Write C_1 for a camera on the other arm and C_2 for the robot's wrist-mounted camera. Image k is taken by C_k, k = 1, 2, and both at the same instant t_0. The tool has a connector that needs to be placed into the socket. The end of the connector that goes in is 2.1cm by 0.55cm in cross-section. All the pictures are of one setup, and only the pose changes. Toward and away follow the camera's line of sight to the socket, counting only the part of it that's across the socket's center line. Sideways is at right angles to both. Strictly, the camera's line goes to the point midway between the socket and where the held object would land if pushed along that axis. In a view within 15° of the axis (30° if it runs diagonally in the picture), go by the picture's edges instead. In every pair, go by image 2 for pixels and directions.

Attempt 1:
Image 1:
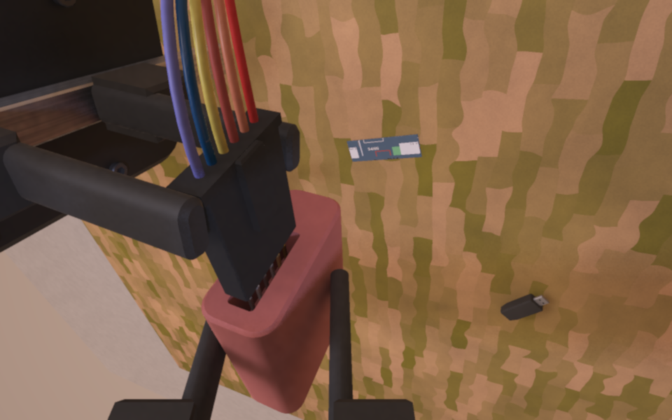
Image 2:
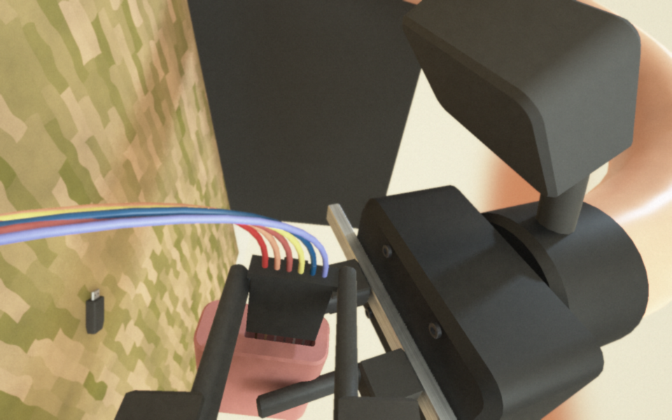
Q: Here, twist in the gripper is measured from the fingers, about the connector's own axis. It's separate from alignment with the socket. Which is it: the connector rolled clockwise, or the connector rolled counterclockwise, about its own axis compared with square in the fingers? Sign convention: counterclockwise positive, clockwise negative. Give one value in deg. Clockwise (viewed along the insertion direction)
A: -0.3
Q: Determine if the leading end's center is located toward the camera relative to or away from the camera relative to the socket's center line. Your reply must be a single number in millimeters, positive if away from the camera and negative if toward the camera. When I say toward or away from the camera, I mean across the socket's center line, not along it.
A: -0.1
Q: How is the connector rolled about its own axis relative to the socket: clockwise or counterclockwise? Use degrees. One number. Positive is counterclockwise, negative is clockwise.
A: 0.0
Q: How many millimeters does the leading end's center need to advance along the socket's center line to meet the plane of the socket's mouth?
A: 2.9 mm

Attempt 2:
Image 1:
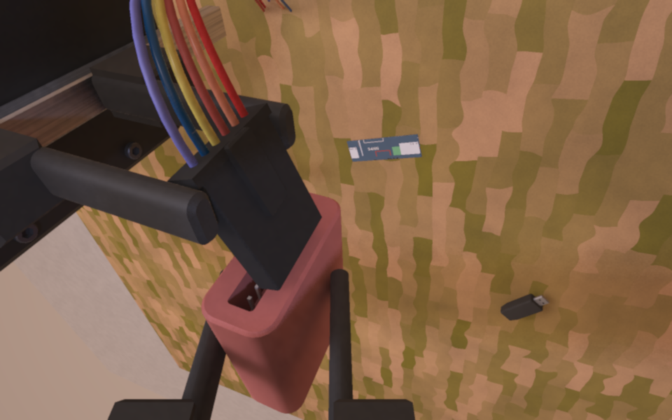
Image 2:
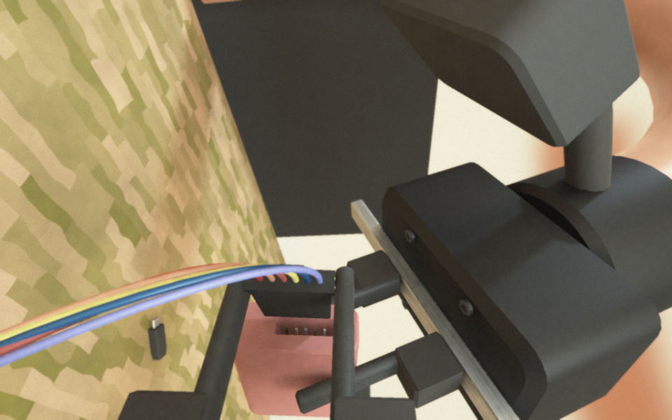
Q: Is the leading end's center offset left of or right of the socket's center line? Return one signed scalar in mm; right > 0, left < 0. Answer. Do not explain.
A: -3.5
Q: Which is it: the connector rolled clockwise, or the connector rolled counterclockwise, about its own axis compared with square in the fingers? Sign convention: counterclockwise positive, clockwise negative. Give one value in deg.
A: -0.5
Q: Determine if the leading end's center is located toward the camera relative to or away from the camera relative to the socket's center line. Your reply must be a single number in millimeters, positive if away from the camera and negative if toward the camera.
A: +5.3
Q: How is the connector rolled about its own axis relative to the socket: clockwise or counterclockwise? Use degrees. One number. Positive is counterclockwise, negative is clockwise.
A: 0.0
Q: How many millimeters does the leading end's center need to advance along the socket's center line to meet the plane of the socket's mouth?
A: 2.3 mm

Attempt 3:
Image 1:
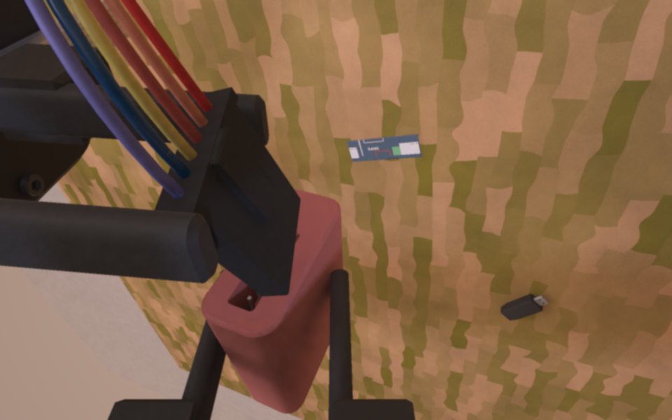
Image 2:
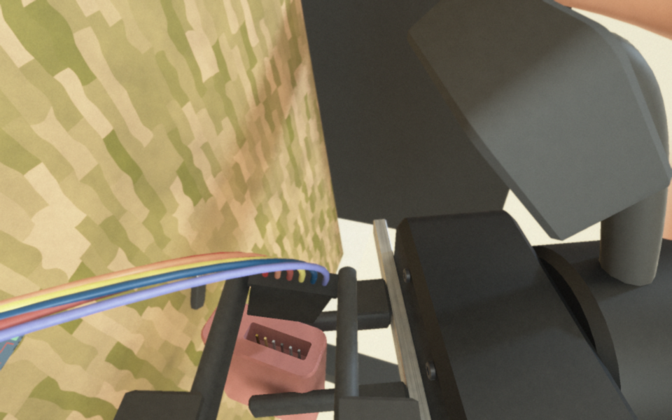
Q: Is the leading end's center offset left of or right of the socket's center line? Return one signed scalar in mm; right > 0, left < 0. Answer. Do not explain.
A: +2.6
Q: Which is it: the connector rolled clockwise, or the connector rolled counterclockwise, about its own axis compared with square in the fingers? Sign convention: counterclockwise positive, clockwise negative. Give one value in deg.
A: -2.2
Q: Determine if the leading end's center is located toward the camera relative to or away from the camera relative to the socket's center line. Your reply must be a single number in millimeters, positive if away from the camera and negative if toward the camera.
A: +4.8
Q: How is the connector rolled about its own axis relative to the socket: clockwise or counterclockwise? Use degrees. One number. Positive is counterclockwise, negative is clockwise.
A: +17.4
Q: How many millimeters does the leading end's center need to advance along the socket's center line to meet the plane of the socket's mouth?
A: 9.3 mm

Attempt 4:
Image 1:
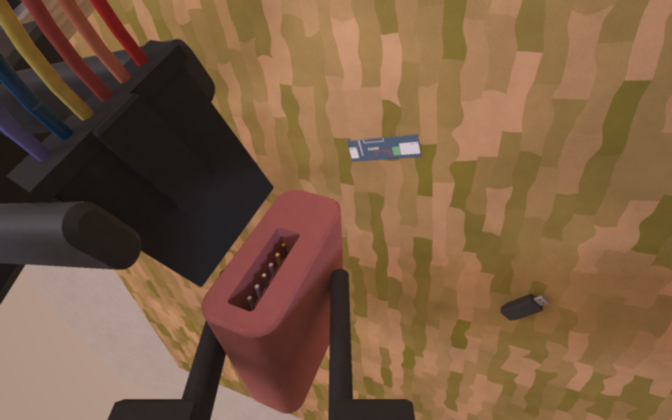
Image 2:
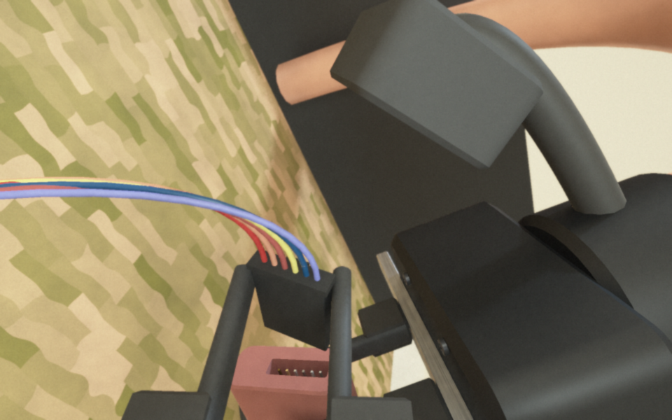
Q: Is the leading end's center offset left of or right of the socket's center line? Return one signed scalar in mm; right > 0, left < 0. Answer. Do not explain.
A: +4.3
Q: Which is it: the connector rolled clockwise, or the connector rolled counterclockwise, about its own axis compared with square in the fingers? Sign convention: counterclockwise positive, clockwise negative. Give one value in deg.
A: -21.8
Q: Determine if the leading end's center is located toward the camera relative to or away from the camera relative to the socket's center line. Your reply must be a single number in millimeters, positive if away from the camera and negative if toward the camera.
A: -3.7
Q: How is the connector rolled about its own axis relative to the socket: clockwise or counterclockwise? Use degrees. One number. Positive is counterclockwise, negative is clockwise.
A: -11.1
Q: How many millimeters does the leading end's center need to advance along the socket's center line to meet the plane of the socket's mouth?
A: 17.6 mm

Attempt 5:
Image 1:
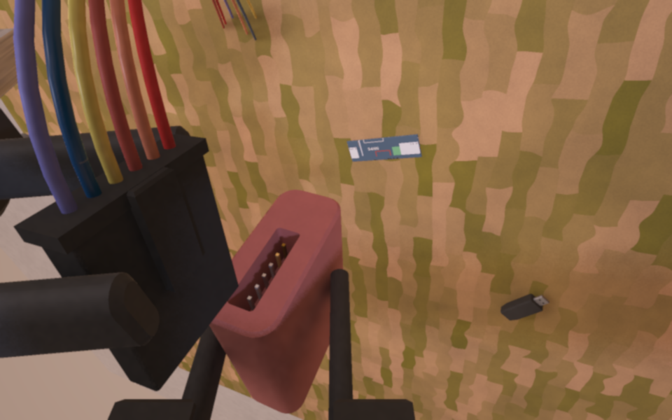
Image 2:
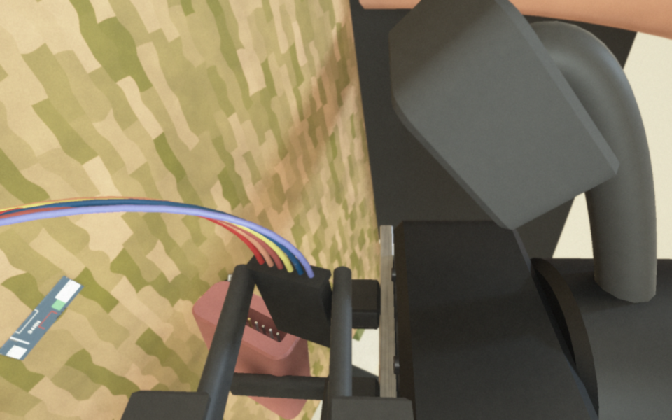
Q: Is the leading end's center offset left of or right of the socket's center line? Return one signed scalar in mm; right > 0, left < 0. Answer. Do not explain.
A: +15.3
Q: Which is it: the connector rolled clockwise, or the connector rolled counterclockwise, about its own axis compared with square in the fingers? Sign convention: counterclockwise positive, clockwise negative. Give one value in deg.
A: -23.8
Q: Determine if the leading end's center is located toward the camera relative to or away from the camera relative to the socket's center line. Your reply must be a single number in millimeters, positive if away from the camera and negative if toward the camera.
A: -14.2
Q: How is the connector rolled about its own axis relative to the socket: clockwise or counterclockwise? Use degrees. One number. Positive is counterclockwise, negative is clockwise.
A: +2.7
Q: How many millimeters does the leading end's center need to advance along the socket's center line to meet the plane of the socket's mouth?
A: 9.8 mm
